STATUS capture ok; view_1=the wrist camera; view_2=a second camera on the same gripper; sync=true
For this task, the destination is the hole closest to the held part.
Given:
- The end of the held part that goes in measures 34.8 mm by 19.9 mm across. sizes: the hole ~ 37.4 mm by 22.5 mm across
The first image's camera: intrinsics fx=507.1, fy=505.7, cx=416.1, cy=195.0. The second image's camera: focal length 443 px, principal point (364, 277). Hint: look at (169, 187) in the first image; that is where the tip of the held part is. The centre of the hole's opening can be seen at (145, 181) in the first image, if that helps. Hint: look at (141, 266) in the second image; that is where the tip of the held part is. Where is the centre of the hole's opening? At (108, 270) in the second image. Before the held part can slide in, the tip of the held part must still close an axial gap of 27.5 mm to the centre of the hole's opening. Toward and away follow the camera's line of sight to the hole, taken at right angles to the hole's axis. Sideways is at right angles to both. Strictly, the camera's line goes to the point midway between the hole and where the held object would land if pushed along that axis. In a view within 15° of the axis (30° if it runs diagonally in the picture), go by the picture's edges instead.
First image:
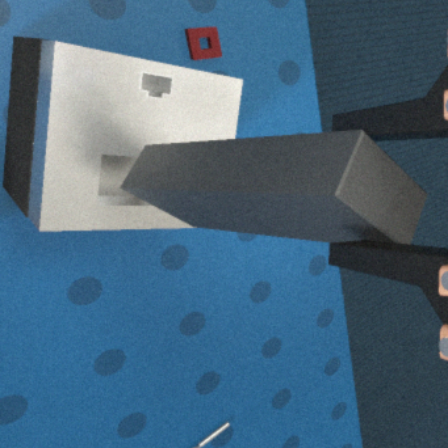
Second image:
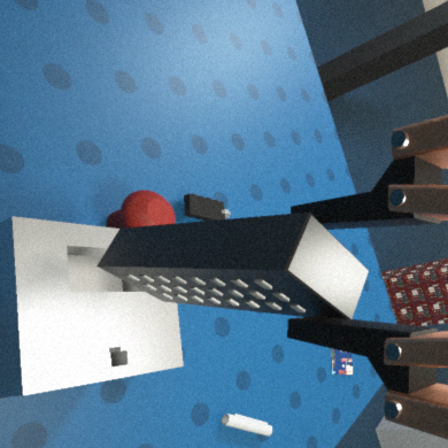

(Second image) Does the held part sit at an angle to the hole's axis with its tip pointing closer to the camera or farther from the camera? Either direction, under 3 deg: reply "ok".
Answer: Farther
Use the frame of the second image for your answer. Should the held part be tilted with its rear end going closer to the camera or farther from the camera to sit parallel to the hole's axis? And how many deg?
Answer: Farther, 10 deg
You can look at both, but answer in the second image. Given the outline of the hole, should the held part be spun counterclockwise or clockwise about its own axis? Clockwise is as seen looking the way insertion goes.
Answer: Counterclockwise
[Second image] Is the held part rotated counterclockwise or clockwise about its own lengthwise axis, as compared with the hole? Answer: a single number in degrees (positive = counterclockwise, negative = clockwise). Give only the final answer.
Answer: -28
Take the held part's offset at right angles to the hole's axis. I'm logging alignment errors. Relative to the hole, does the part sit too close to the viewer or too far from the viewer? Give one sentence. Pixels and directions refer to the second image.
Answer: It sits too close to the viewer.
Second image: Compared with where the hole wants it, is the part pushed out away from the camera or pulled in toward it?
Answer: Pulled in
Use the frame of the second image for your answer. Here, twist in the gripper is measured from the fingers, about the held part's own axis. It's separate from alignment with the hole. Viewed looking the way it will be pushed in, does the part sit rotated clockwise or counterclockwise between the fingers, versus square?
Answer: clockwise
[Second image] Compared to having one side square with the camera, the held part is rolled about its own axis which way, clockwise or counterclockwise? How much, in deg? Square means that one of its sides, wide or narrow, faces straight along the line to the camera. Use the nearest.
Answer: Clockwise, 29 deg
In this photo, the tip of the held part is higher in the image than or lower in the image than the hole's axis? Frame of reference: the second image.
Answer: Lower
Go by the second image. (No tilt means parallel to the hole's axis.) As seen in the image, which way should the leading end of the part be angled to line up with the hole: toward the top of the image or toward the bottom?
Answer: bottom
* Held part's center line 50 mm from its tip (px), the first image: (240, 189)
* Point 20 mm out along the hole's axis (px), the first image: (162, 191)
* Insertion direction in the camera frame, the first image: [-0.71, -0.23, 0.67]
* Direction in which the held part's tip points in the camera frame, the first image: [-0.80, -0.03, 0.59]
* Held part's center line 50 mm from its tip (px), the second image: (203, 267)
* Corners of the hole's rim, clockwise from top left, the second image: (66, 245), (140, 250), (144, 291), (70, 292)
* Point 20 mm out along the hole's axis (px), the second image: (131, 262)
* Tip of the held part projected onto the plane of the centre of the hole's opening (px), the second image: (108, 276)
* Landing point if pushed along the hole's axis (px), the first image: (146, 174)
